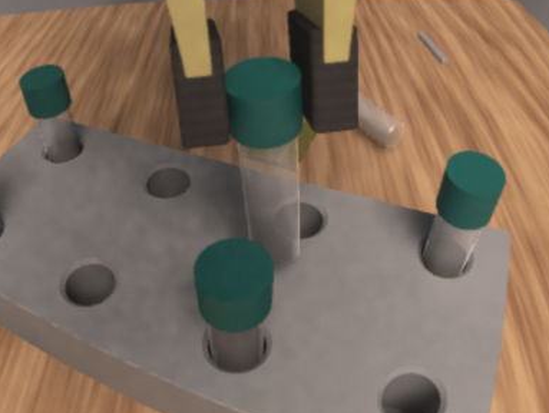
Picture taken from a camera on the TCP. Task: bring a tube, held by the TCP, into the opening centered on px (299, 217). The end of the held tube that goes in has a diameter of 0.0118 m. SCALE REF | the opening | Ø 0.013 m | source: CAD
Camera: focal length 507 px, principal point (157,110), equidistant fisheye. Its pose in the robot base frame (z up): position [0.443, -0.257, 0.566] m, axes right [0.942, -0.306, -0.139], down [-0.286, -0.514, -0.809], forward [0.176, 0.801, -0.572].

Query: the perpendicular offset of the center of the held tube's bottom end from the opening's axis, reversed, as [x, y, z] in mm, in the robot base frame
[12.1, 9.5, 0.0]

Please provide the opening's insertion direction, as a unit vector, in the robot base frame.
[0.00, 0.00, -1.00]

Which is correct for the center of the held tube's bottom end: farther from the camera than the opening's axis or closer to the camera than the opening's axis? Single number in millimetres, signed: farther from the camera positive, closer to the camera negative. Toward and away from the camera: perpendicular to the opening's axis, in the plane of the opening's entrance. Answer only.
-14

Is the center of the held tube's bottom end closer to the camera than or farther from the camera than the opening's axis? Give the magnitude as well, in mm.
14 mm closer

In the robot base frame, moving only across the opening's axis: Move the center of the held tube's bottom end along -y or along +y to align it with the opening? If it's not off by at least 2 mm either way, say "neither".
+y

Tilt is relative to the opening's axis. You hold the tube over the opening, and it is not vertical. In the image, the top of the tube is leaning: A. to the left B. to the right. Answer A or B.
A
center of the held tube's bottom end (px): (275,252)
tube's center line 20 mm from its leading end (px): (271,195)
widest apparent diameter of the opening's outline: 49 px
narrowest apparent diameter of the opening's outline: 36 px
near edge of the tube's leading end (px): (273,270)
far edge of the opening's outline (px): (299,199)
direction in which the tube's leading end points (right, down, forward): [0.20, 0.80, 0.56]
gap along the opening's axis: 3 mm
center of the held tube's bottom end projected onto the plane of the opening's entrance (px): (275,259)
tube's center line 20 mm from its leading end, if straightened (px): (277,194)
